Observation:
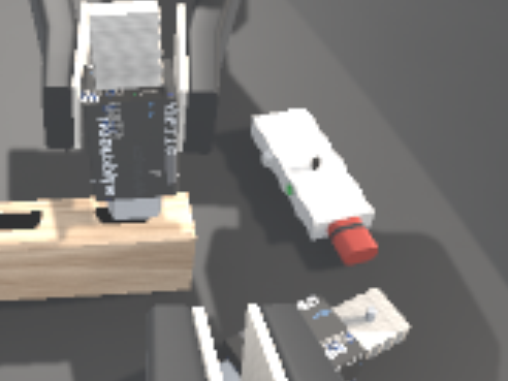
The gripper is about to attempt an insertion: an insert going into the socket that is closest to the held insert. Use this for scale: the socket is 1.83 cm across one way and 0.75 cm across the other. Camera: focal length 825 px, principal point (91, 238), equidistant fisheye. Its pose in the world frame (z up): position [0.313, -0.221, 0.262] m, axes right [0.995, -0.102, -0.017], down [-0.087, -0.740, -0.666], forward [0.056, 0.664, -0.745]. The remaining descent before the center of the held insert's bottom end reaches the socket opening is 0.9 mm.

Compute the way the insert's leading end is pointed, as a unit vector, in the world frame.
[0.05, -0.09, -0.99]

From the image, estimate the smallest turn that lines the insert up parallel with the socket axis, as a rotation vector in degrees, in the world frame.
[5, 3, 0]

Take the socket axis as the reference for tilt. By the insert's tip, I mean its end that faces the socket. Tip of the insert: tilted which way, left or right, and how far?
4° to the right

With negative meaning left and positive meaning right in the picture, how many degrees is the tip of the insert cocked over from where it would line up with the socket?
4°

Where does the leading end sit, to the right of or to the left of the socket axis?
Right

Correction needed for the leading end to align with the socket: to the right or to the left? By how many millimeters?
Left, 3.7 mm

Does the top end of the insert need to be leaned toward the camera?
Yes

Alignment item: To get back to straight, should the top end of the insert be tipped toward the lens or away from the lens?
The top end should be tipped 5° toward the lens.

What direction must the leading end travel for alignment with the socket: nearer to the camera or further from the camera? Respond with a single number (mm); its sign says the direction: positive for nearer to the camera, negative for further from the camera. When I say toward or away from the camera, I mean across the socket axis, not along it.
0.6

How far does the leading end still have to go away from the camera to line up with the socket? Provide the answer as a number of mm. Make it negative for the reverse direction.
-0.6

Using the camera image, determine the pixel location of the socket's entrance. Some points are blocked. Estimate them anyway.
(124, 214)

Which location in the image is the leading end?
(135, 211)

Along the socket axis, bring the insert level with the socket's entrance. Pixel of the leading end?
(135, 213)

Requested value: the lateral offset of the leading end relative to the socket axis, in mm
3.7 mm
